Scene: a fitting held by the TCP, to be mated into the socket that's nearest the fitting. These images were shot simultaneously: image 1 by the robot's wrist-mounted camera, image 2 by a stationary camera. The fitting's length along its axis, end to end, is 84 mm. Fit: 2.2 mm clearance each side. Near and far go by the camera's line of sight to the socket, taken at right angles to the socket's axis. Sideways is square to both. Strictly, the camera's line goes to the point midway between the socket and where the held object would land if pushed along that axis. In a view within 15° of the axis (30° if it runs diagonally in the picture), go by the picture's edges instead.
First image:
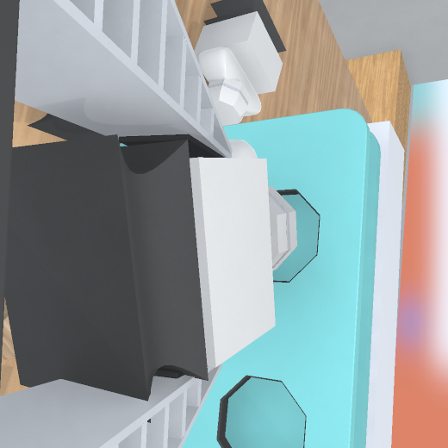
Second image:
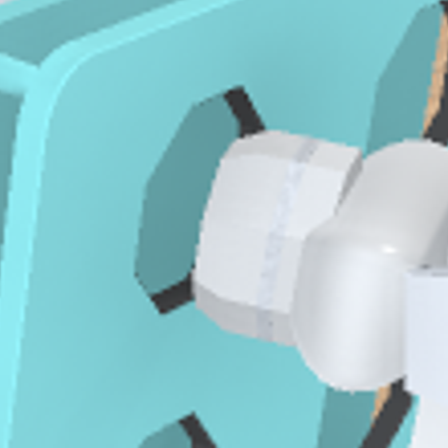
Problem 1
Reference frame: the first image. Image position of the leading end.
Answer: (266, 226)
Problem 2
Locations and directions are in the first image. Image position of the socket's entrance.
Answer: (275, 235)
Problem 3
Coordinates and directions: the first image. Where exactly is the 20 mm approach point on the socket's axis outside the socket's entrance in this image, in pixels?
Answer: (248, 223)
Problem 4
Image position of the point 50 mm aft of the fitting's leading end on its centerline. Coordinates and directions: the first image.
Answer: (175, 250)
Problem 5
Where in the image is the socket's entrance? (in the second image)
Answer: (201, 200)
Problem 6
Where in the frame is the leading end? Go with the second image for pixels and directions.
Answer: (215, 223)
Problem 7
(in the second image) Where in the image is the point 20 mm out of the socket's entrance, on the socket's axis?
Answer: (312, 240)
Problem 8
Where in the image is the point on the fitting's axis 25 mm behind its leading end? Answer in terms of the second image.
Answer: (375, 258)
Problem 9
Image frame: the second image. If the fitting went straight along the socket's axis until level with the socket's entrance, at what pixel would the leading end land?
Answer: (191, 214)
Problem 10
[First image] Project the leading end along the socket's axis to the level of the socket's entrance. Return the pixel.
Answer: (271, 228)
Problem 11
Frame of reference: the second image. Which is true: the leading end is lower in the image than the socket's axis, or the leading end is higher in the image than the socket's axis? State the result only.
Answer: Lower
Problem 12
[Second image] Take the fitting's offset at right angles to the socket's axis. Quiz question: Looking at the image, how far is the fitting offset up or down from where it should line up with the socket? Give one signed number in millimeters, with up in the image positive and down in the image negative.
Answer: -2 mm
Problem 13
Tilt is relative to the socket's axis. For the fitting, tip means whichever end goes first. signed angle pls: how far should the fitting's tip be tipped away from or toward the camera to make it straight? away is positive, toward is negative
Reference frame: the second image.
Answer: +18.3°
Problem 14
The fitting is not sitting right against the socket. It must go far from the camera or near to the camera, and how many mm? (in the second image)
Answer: Far from the camera, by 2 mm.
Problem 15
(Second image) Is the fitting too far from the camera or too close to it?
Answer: Too close to the camera, by 2 mm.
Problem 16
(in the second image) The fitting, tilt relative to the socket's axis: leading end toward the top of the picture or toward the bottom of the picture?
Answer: Down
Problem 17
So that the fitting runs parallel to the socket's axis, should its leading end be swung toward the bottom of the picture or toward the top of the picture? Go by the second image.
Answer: Up
